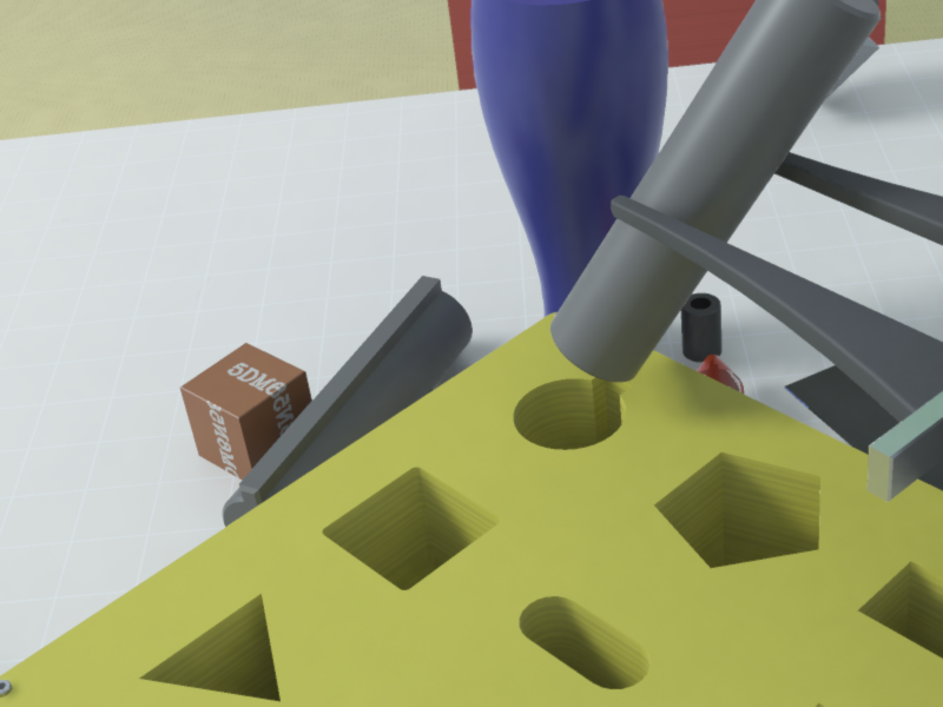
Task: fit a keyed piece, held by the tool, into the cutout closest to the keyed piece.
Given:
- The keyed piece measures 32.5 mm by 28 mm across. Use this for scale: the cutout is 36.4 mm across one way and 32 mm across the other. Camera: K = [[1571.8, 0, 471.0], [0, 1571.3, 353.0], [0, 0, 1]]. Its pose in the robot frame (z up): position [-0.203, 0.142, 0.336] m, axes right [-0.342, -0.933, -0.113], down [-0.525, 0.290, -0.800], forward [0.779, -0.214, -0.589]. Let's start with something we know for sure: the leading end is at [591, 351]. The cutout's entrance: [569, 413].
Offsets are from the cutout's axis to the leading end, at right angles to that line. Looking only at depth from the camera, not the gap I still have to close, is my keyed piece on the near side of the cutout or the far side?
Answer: It's on the far side.

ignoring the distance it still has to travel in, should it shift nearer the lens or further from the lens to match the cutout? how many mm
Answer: nearer the lens, 8.5 mm

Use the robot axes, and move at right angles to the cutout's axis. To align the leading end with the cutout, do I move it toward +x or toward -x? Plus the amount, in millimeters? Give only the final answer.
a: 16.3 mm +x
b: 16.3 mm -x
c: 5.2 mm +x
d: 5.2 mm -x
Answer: d

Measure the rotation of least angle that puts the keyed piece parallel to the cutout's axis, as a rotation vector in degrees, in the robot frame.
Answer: [-32, 9, 0]

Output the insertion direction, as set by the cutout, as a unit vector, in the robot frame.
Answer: [0.00, 0.00, -1.00]

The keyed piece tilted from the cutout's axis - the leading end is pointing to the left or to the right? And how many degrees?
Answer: left, 33°

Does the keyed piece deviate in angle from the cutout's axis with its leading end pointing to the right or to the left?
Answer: left

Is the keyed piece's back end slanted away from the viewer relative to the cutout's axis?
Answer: yes

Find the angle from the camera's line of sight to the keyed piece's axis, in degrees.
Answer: 63°

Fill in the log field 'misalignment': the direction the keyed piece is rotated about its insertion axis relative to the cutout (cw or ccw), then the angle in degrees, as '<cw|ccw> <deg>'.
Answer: cw 3

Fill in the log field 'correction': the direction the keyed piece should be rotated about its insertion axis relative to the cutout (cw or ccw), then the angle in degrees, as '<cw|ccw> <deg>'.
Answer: ccw 3

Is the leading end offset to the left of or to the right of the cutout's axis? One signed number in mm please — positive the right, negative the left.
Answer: 7.9

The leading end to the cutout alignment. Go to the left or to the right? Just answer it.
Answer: left

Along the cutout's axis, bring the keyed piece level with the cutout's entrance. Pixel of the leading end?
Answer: [595, 392]

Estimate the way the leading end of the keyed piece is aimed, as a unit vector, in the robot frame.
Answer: [0.15, 0.53, -0.83]

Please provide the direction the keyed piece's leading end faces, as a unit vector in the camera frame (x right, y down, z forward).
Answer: [-0.45, 0.74, 0.49]

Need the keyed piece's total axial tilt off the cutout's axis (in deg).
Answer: 34°
